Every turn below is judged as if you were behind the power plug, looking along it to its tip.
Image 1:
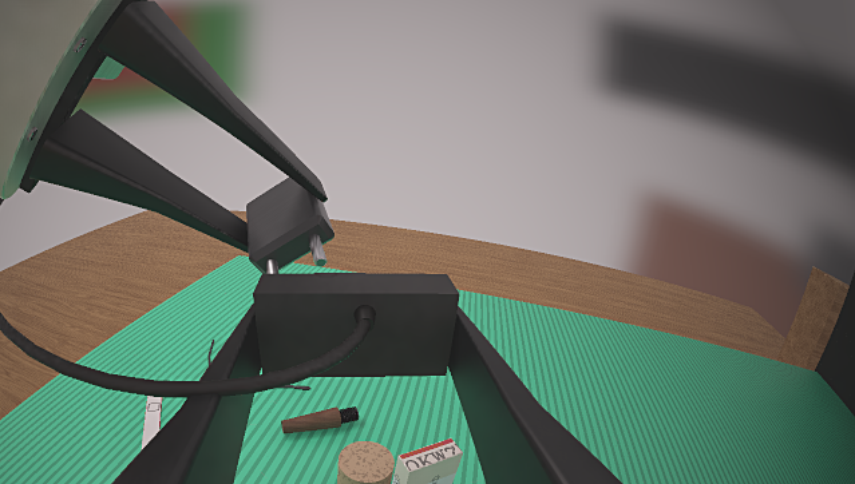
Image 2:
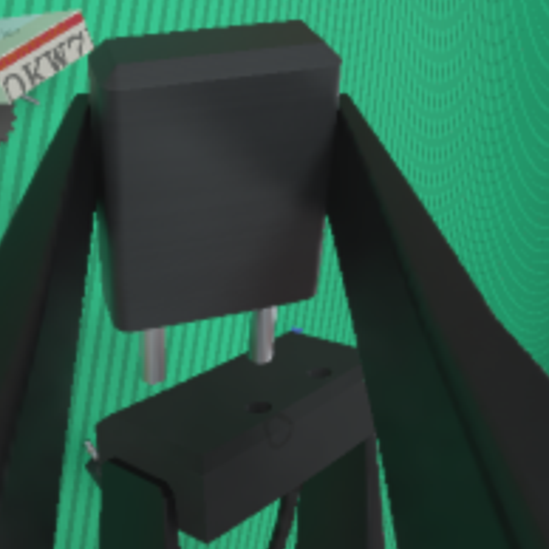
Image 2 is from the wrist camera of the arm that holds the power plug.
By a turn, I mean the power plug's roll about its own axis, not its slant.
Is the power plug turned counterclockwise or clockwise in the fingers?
counterclockwise

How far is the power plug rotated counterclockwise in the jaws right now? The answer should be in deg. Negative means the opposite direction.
14.7
